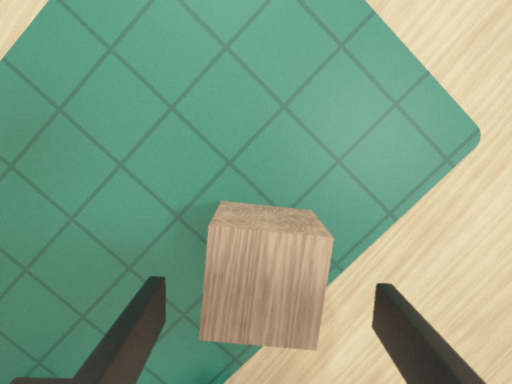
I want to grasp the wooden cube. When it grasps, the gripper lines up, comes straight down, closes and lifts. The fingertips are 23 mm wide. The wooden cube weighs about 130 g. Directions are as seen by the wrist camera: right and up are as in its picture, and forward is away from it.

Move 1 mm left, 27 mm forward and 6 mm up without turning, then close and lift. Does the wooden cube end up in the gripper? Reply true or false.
true

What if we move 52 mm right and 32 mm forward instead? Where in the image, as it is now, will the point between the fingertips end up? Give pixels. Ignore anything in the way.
(359, 281)

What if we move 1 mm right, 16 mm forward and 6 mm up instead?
(270, 278)
